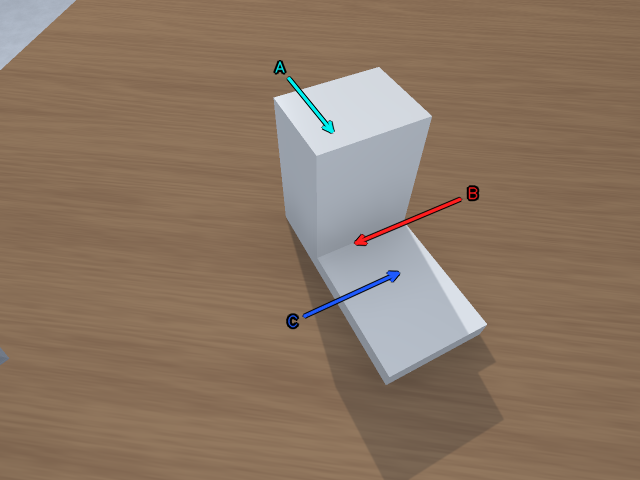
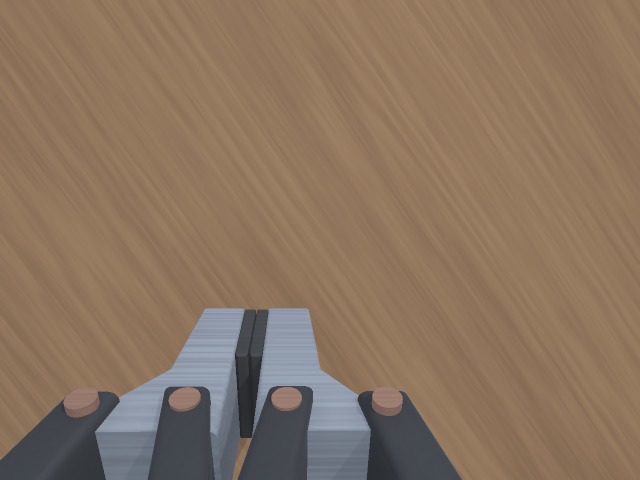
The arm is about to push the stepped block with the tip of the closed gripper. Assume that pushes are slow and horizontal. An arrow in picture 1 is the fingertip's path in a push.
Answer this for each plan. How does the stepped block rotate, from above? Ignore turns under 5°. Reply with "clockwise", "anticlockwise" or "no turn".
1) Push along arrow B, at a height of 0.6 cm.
clockwise
